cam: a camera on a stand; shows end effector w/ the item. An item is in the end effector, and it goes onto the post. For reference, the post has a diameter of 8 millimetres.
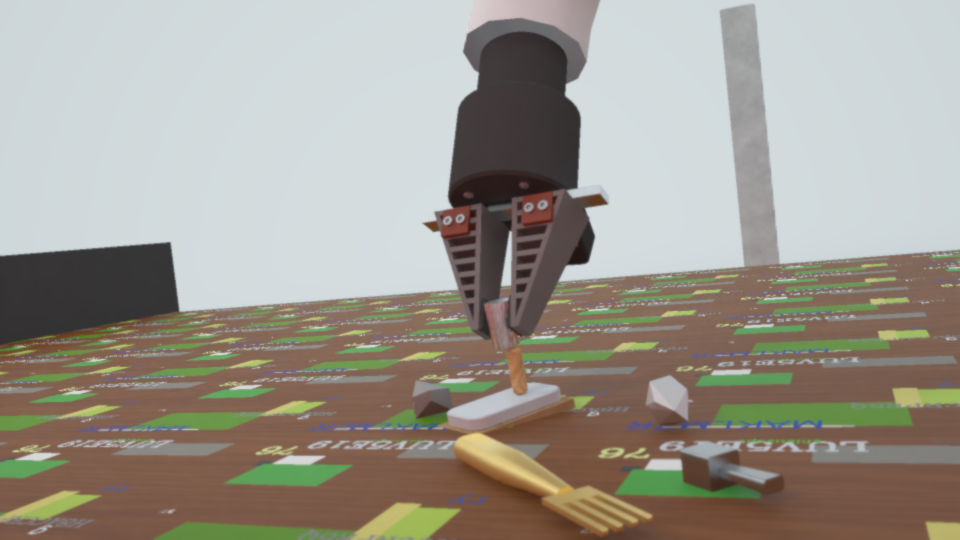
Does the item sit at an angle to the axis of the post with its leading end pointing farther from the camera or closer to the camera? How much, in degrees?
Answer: farther, 1°
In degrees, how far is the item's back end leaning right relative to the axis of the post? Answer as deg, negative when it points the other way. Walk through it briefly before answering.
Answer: Leading end at (506, 345)
20 mm back along its center line: (498, 308)
If it were straight, that would be at (499, 308)
The difference has a component of 1.3 px left
At about 1.91 px/mm, that's 1.3 / 1.91 = 0.7 mm
Its back end leans asin(0.7 / 20) = 2° that way, so its leading end points right
So: -2
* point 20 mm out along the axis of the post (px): (506, 310)
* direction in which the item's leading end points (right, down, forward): [0.21, 0.97, 0.10]
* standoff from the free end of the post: 1.4 mm
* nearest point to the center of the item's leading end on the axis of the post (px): (512, 345)
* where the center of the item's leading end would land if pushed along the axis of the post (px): (507, 347)
